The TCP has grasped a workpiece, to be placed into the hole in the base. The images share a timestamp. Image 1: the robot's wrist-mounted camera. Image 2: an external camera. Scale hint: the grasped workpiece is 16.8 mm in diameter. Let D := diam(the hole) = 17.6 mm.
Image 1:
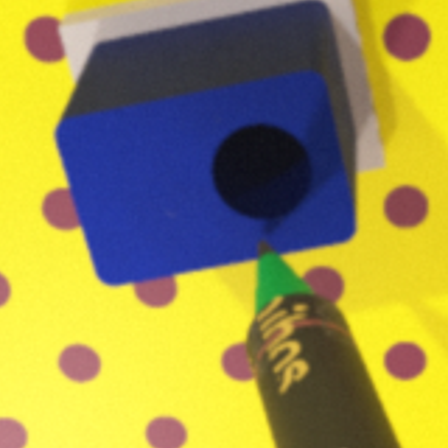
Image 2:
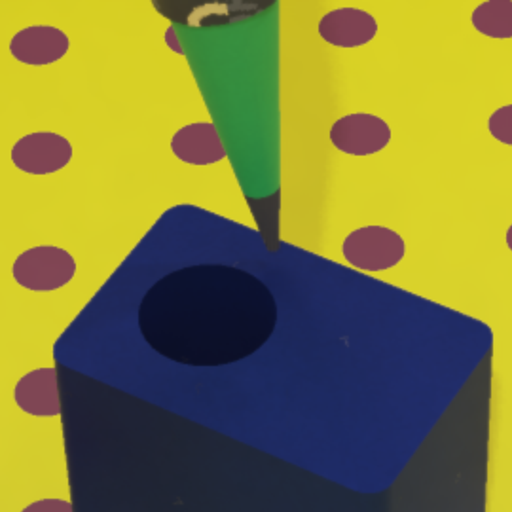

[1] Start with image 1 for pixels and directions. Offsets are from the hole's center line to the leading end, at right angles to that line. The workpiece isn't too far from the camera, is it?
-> Yes, it is.
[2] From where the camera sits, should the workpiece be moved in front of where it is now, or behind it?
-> in front
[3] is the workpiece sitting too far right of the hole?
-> yes
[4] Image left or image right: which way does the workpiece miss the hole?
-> Image right
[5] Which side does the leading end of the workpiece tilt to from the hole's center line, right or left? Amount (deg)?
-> 11° left
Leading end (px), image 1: [262, 244]
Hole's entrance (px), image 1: [261, 172]
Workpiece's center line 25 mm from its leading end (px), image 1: [283, 302]
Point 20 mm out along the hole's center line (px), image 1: [256, 214]
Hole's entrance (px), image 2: [207, 314]
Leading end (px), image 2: [273, 247]
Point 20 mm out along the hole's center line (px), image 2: [200, 202]
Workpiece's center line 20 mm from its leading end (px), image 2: [247, 121]
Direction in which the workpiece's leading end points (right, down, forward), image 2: [0.14, 0.72, 0.68]
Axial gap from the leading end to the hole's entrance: 2.4 mm
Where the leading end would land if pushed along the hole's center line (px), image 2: [273, 260]
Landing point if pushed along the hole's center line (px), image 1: [263, 239]
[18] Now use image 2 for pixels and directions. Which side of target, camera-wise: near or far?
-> Far.
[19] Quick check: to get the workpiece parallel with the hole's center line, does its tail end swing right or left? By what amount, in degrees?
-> 7° right
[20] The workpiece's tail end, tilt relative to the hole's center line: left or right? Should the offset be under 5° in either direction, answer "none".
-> Left
